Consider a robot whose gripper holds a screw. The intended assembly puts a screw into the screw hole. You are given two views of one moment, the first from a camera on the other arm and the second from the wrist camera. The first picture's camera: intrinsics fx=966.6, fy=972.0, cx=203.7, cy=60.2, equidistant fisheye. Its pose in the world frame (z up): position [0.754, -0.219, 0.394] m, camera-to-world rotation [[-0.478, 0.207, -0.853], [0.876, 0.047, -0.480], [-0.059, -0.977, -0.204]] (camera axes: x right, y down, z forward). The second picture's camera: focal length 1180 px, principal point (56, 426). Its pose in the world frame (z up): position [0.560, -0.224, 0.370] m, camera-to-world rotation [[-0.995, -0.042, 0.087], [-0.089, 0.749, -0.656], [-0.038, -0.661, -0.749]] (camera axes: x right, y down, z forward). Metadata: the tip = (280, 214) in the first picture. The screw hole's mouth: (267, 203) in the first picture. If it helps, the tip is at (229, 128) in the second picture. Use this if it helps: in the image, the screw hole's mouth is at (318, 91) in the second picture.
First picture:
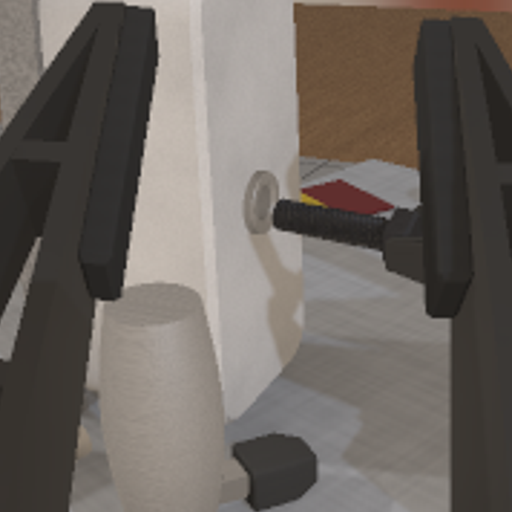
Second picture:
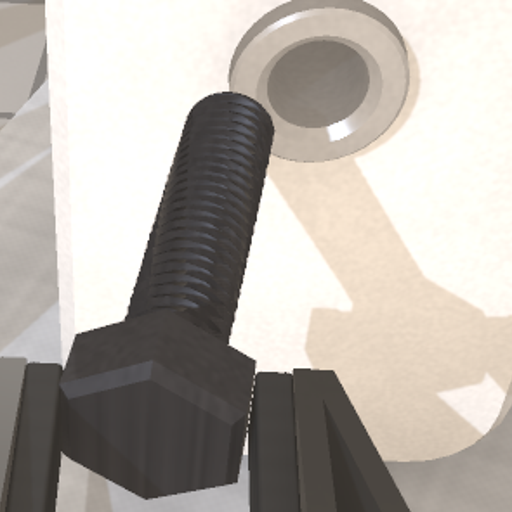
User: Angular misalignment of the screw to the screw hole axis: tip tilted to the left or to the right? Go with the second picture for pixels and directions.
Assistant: right
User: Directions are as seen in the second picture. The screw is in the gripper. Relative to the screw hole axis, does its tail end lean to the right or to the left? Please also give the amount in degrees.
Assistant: left, 8.9°
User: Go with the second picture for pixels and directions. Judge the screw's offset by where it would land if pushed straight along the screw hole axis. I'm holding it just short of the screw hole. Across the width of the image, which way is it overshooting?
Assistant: To the left.
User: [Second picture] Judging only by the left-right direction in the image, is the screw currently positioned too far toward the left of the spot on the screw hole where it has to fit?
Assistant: Yes
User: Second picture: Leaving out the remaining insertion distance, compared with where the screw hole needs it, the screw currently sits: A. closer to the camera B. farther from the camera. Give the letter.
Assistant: A
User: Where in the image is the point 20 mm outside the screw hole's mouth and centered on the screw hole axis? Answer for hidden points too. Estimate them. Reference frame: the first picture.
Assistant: (340, 212)
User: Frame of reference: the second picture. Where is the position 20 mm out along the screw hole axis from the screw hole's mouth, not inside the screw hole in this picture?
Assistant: (332, 231)
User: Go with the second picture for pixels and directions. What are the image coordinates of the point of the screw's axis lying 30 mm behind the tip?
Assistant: (166, 370)
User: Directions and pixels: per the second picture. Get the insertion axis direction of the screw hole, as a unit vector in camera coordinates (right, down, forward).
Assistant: [0.09, -0.75, 0.66]
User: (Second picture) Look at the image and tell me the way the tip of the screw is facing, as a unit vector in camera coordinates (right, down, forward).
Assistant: [0.24, -0.73, 0.63]
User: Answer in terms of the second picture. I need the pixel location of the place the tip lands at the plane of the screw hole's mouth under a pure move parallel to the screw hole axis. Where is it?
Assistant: (228, 81)
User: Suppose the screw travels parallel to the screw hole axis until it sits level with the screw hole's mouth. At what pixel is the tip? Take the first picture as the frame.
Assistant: (252, 210)
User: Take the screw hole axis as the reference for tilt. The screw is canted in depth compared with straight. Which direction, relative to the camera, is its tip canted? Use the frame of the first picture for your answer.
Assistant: Away from the camera
